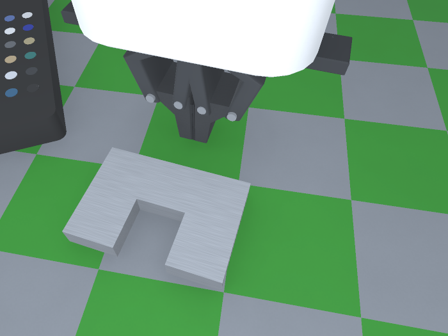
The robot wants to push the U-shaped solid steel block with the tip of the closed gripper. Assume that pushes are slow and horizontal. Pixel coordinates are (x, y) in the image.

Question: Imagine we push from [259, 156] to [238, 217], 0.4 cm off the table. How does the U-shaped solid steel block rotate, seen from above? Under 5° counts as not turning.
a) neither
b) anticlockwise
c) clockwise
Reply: c
